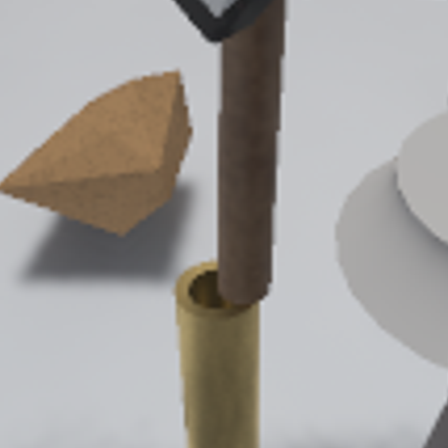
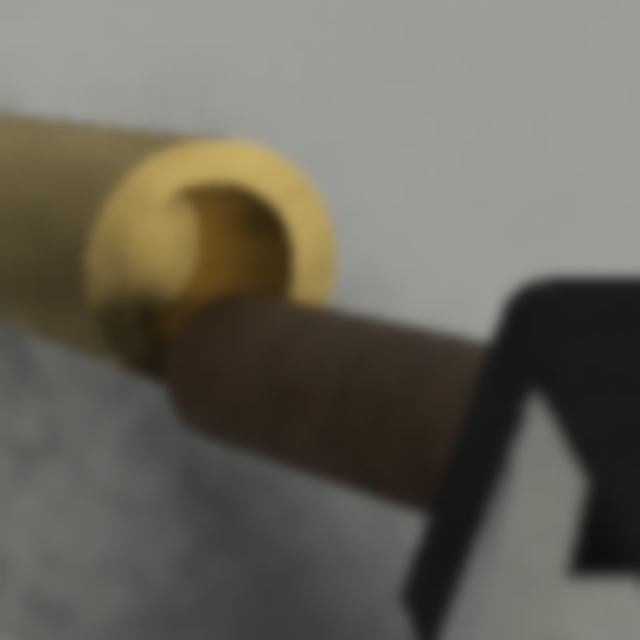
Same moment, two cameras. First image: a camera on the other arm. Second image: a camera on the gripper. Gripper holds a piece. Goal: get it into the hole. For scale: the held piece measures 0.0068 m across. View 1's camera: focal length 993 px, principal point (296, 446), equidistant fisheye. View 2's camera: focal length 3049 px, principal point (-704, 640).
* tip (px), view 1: (244, 286)
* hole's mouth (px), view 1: (217, 289)
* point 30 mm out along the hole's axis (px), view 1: (212, 92)
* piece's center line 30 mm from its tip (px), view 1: (250, 78)
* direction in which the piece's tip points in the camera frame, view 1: [-0.06, 0.64, 0.77]
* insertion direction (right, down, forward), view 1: [-0.04, 0.61, 0.79]
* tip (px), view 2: (239, 368)
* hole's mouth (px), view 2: (211, 267)
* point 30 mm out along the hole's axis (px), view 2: (489, 336)
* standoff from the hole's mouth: 3 mm
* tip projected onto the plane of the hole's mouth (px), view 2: (219, 361)
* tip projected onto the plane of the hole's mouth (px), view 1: (244, 301)

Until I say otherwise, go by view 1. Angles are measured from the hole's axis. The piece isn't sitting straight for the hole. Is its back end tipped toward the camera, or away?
Away

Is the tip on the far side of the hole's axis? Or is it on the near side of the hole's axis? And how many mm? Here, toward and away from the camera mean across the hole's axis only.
near side, 2 mm

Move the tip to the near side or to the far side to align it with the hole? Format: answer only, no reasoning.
far side

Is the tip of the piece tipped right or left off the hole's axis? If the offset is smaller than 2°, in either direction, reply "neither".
neither
